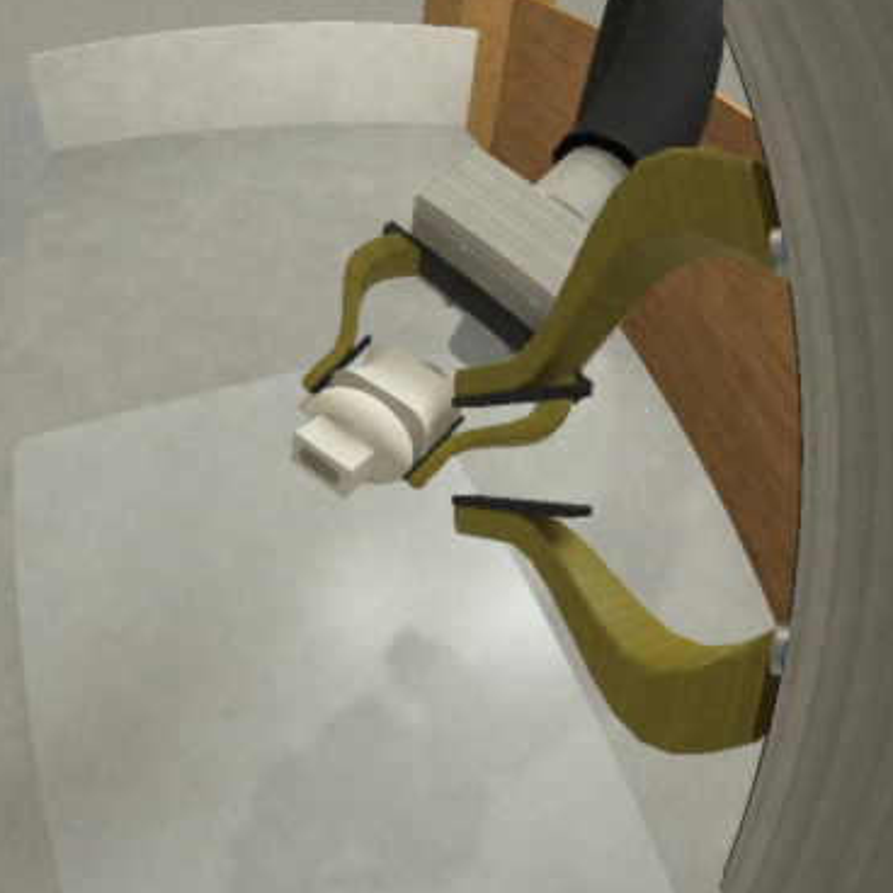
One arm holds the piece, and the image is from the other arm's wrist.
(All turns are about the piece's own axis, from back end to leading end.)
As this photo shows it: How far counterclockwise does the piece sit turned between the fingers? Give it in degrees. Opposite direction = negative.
13
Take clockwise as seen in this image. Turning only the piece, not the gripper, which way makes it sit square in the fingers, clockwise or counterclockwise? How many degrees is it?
Clockwise, 13 deg
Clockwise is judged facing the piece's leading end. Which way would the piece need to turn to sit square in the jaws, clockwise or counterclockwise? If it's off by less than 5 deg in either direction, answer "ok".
Clockwise
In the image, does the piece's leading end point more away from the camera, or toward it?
Toward
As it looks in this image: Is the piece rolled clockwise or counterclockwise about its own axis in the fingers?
Counterclockwise
